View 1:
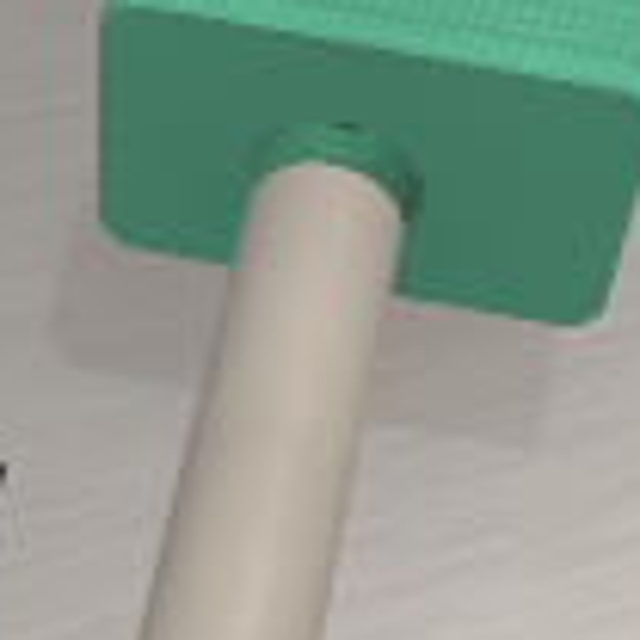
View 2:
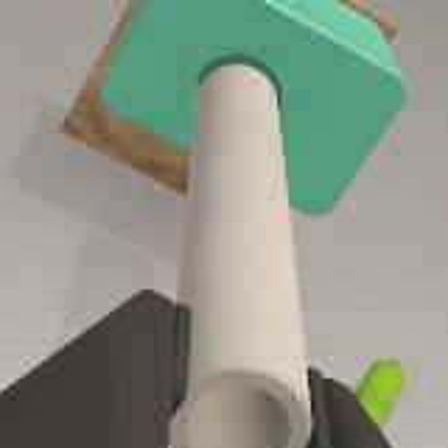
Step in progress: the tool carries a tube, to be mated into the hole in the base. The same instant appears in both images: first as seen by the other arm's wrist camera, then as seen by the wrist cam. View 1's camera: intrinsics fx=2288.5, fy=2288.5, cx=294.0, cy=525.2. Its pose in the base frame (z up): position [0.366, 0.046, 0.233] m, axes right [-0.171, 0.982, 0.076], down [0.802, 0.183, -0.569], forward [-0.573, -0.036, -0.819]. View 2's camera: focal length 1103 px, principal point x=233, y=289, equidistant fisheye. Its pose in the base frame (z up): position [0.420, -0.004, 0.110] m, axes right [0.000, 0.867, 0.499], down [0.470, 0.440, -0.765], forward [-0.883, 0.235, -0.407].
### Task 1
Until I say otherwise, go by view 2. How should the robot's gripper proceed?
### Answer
It's lined up and straight, so slide it straight in.
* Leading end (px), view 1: x=324, y=220
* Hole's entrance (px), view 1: x=334, y=188
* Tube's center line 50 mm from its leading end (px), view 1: x=241, y=591
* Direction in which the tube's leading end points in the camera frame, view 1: [0.17, -0.80, 0.57]
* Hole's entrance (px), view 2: x=236, y=97
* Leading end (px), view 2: x=236, y=102
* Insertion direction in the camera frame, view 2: [0.00, -0.47, 0.88]
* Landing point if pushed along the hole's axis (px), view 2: x=236, y=95
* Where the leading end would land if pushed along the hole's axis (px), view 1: x=332, y=185
